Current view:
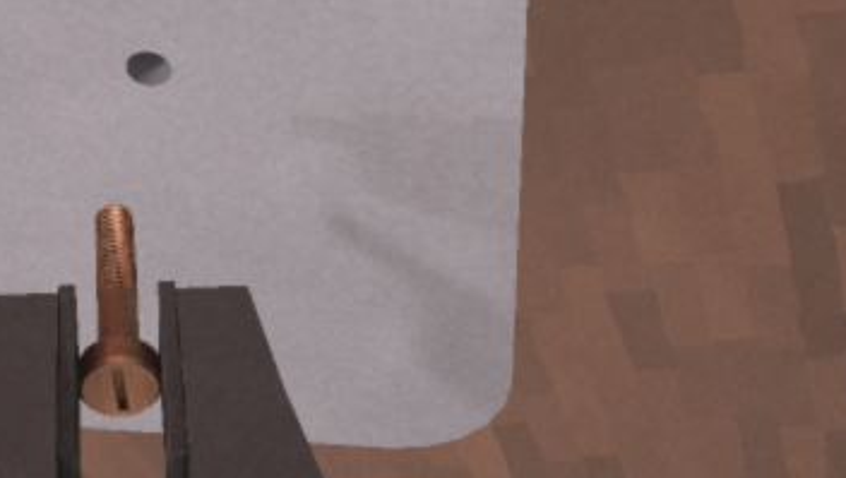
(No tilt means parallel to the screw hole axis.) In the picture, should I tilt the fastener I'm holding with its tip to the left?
No
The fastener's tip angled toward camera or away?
away
